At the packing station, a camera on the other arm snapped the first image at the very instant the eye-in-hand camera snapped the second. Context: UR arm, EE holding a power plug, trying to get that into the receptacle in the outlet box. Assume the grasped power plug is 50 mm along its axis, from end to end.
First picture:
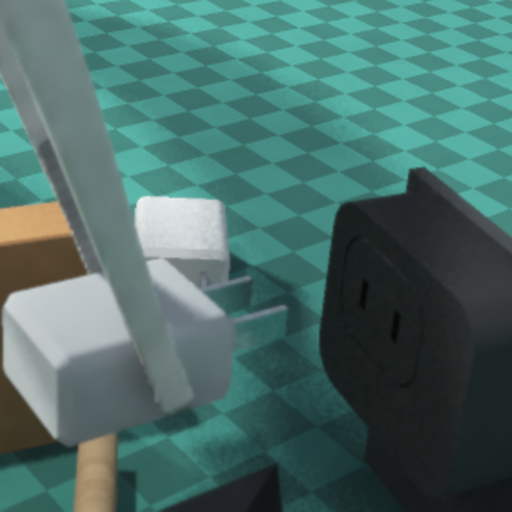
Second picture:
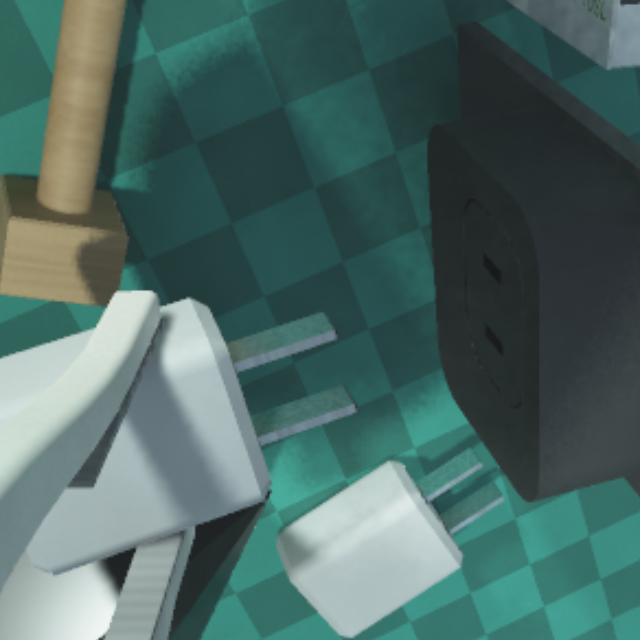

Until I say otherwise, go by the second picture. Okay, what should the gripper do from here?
Tilt the power plug's back end 6 degrees toward the top of the picture and 3 degrees to the near side, pivoting on its leading end. Turn it 3 degrees clockwise, as seen from its back end. Move the power plug 0.0033 m toward the top of the picture and 0.0057 m to the far side. Then push it straight in.
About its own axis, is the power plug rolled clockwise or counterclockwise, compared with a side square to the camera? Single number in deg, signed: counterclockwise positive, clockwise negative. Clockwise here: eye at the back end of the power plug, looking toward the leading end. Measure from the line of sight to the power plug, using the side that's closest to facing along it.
-30
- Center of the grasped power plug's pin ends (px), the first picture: [268, 305]
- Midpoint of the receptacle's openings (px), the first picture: [379, 310]
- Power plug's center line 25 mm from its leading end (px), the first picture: [156, 336]
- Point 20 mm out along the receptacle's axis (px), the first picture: [294, 327]
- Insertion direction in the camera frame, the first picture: [0.90, -0.10, 0.42]
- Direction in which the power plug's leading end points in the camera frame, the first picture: [0.84, -0.14, 0.52]
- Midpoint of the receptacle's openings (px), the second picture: [493, 304]
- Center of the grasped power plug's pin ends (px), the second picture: [342, 361]
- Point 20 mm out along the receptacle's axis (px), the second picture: [371, 332]
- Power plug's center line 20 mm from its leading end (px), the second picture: [210, 406]
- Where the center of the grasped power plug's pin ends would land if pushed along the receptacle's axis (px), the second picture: [509, 323]
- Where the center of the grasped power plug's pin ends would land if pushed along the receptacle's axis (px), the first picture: [383, 283]
